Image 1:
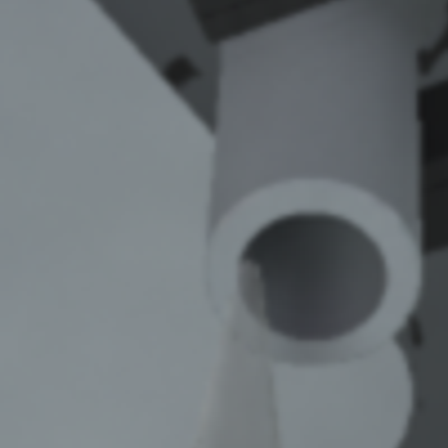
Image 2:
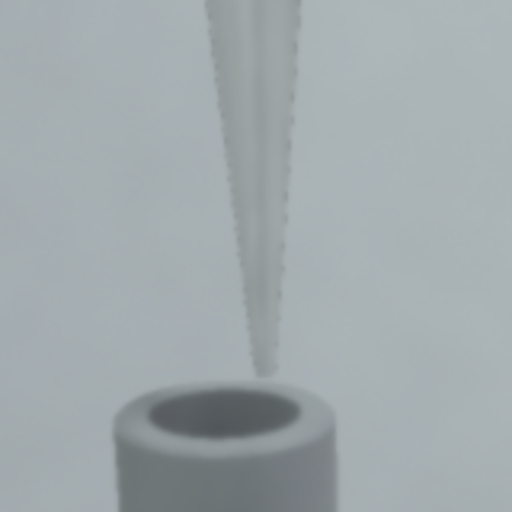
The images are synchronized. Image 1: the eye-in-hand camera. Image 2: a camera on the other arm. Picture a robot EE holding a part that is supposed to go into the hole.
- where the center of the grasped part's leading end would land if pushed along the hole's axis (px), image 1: (249, 258)
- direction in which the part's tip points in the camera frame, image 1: [-0.01, -0.64, 0.76]
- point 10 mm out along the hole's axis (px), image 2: (218, 278)
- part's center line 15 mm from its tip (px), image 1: (241, 382)
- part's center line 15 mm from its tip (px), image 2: (258, 171)
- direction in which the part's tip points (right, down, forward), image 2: [0.01, 0.89, 0.45]
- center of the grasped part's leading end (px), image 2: (265, 374)
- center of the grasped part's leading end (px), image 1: (248, 269)
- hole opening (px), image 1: (312, 277)
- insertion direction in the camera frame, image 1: [-0.01, -0.64, 0.76]

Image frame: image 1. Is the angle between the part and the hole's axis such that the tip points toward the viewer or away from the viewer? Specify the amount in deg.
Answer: 0°
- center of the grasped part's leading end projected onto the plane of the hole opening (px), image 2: (265, 395)
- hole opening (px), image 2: (224, 413)
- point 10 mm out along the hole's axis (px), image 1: (310, 350)

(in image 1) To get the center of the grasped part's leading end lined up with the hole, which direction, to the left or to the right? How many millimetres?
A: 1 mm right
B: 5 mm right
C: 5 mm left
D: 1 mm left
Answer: B

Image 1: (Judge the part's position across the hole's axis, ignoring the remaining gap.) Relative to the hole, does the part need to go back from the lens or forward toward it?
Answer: Back from the lens, 1 mm.

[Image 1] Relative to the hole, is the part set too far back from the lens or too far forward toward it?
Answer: Too far forward toward the lens, 1 mm.
